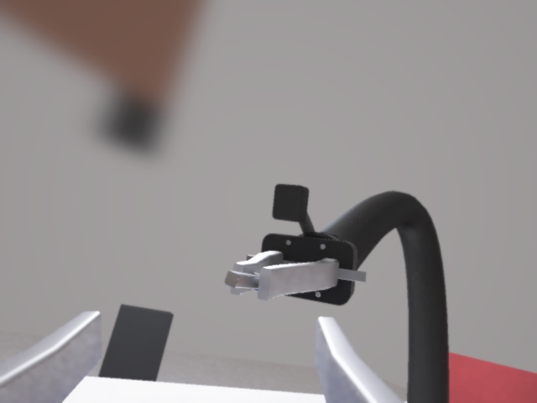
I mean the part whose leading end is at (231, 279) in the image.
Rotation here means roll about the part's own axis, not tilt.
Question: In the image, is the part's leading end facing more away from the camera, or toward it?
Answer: Toward

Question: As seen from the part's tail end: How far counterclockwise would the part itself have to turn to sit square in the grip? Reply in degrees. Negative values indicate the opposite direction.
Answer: -10
